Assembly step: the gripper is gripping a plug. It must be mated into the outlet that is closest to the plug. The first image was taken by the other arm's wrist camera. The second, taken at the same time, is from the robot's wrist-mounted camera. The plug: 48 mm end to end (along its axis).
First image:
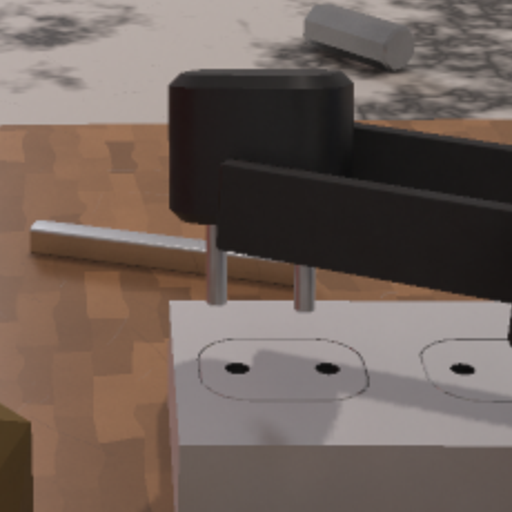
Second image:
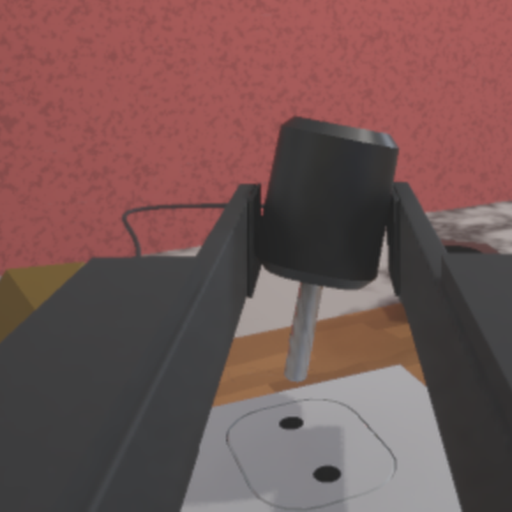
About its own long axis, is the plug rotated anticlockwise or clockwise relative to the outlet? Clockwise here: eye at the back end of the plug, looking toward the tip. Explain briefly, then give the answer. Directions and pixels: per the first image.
Across its tip, its midline runs from (207, 304) to (314, 312)
Matched to the outlet, that would run from (203, 308) to (316, 307)
So it's rolled about 23° clockwise
So: clockwise
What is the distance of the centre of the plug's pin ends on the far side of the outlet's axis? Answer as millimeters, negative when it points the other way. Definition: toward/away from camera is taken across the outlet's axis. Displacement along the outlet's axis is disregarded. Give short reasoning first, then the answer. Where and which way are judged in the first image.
The first image: tip at (260, 308), outlet at (282, 368)
The second image: tip at (296, 361), outlet at (308, 446)
Let g be the gap along the axis, d the offset away from the first image's camera, and s the offset to the right in the first image
s ≈ -5.3 mm
In the first image it looks 12.2 mm out along the axis: 0.89 g + 0.47 d = 12.2
In the second image it looks -2.3 mm across the axis (right is positive): 0.97 d + 0.26 s = -2.3
Solving: g = 14.2 mm, d = -1.0 mm
So: -1.0
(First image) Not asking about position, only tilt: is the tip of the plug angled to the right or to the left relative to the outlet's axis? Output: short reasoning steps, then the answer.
Tip at (260, 308)
30 mm back along its center line: (260, 163)
If it were straight, that would be at (266, 171)
The difference has a component of 6.6 px to the left
At about 5.01 px/mm, that's 6.6 / 5.01 = 1.3 mm
Its back end leans asin(1.3 / 30) = 2° that way, so its tip points to the right
So: right
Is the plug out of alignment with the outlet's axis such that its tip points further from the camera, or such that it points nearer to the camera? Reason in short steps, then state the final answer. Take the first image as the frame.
If it were straight, the plug would be seen about 65° from end-on
It's seen about 78° from end-on
Its back end leans 78 - 65 = 13° further from the camera, so its tip points nearer to the camera
So: nearer
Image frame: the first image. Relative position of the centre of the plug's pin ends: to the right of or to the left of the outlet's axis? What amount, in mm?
left, 5.3 mm
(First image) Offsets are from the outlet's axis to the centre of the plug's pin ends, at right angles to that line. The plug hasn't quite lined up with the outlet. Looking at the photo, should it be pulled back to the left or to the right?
It should be pulled back to the right.
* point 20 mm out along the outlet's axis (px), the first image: (287, 282)
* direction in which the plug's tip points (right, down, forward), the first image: [0.02, 0.98, 0.19]
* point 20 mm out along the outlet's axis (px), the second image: (307, 342)
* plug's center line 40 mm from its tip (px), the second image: (333, 164)
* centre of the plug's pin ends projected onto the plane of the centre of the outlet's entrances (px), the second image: (296, 433)
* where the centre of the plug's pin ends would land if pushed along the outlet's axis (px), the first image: (257, 369)
